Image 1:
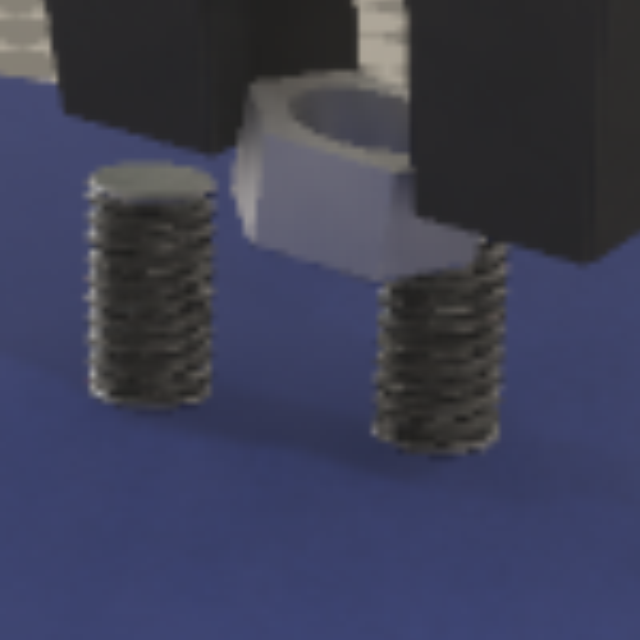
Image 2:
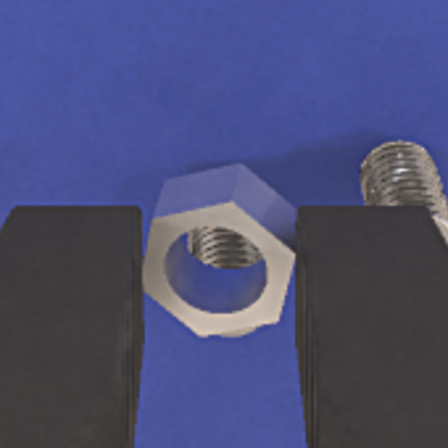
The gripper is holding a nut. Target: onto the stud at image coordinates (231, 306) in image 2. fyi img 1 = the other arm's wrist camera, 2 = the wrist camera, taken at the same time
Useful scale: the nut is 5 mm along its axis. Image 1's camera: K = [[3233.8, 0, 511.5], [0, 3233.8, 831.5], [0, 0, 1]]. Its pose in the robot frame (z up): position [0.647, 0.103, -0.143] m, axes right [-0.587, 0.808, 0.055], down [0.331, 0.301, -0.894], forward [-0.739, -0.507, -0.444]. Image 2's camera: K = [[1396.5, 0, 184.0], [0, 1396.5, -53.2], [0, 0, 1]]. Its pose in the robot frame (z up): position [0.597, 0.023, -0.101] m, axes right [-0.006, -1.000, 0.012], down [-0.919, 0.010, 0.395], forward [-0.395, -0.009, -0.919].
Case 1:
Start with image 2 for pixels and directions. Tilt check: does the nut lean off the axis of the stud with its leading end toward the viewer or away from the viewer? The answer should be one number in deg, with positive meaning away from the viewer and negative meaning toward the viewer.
1

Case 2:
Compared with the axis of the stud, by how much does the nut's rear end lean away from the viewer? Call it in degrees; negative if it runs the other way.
-1

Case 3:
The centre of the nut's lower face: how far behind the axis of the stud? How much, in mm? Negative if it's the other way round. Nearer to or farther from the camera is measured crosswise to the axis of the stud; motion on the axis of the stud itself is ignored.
-7.4

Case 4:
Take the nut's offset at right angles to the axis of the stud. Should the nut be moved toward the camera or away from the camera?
away from the camera

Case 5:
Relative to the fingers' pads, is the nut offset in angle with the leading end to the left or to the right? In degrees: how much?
Right, 8°

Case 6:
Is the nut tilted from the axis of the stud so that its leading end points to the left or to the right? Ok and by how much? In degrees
Right, 10°

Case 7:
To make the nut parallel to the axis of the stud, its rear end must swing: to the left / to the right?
Right

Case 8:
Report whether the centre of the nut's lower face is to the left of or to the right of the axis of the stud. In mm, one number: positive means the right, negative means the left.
0.0
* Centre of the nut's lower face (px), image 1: [351, 232]
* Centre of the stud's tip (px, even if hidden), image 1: [445, 218]
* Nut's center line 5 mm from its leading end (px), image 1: [369, 121]
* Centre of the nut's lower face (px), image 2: [225, 227]
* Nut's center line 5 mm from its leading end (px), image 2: [216, 269]
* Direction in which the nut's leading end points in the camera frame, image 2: [0.16, -0.38, 0.91]
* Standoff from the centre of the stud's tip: 1.0 mm
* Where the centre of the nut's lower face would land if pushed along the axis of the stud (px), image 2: [225, 219]
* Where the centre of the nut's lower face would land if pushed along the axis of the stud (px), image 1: [350, 254]
